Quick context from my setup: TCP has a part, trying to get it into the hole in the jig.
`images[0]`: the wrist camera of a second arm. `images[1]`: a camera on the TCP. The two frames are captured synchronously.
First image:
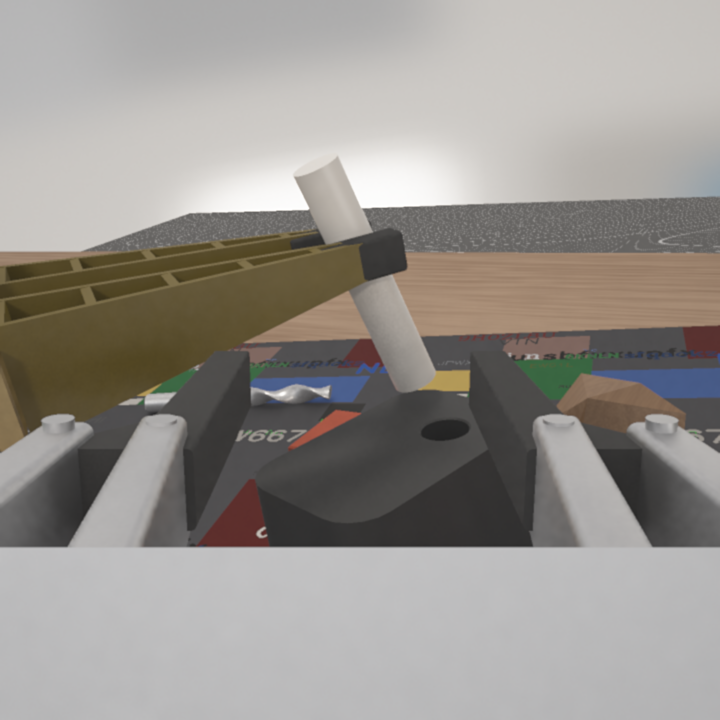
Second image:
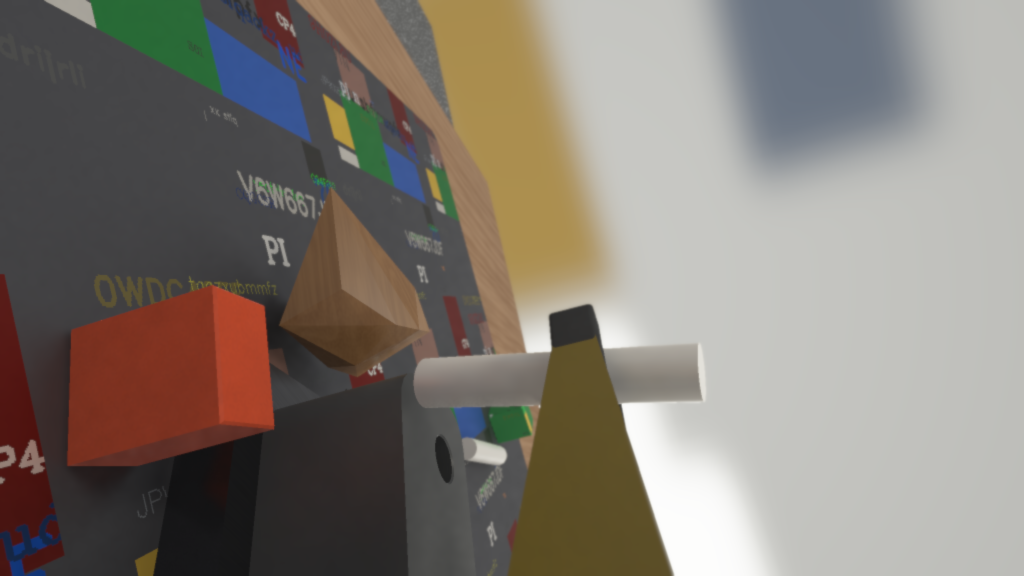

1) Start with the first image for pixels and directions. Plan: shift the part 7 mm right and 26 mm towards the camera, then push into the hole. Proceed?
No. Swing the part's back end 15° right and 7° away from the camera, pivoting on its tip. Then make that move, and push it straight in.
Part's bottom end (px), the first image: [415, 379]
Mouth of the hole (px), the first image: [444, 428]
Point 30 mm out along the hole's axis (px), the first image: [432, 327]
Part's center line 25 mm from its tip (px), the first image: [383, 310]
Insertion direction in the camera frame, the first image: [0.14, 0.92, 0.35]
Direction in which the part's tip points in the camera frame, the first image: [0.40, 0.81, 0.43]
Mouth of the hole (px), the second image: [444, 458]
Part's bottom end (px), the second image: [426, 383]
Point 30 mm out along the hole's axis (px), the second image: [543, 434]
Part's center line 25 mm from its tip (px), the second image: [511, 379]
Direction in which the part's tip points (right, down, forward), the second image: [-0.92, 0.10, 0.38]
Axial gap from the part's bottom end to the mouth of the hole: 5 mm
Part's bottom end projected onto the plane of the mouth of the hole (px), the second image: [409, 387]
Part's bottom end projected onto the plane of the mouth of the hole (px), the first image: [417, 394]
